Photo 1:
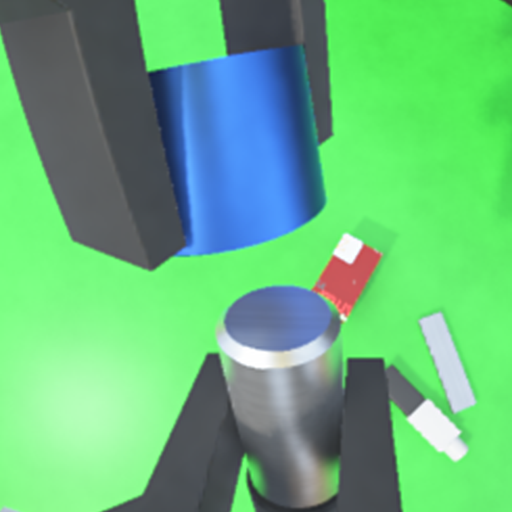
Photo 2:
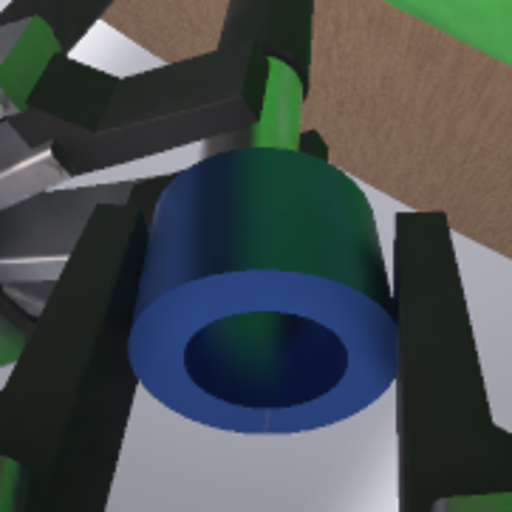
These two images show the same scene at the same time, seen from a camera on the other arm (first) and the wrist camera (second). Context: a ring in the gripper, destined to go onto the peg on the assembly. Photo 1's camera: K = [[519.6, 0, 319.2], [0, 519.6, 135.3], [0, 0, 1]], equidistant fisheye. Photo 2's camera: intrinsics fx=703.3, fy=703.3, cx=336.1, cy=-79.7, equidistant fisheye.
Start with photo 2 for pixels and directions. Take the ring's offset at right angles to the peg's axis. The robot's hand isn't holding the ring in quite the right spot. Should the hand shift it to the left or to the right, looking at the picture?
It should shift it to the left.
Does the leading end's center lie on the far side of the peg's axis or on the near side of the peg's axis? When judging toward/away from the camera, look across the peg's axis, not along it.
near side
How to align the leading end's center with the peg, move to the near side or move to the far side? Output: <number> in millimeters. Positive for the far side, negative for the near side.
11.6
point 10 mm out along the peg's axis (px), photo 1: x=268, y=247
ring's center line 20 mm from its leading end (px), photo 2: x=265, y=361
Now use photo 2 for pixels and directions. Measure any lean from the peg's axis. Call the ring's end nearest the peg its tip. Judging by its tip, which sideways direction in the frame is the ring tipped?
Left
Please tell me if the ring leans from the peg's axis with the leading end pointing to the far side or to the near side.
far side
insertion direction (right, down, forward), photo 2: [0.00, -0.42, 0.91]
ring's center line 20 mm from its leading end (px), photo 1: x=197, y=64
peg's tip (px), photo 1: x=277, y=316
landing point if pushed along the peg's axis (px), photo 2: x=269, y=184
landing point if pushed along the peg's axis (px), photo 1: x=234, y=271
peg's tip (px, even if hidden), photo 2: x=237, y=235
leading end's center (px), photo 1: x=225, y=215
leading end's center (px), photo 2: x=264, y=236
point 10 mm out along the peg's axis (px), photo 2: x=230, y=292
